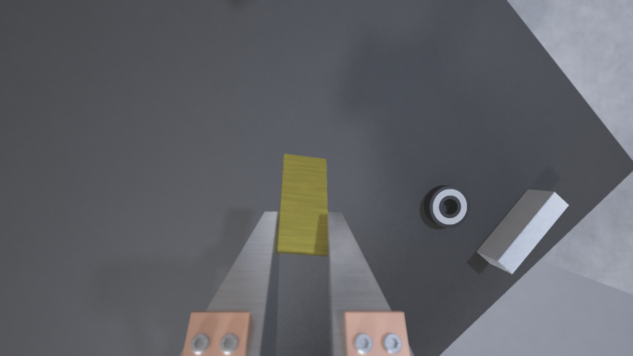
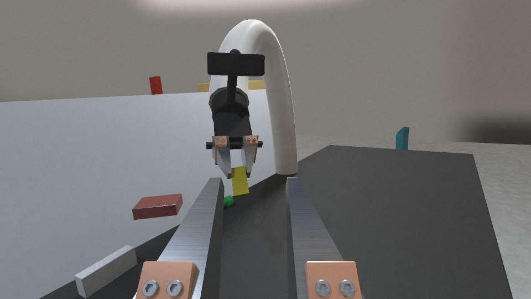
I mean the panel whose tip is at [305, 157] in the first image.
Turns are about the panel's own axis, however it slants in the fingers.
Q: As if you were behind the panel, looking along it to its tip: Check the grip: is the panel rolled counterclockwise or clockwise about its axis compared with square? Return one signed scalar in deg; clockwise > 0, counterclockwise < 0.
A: 12
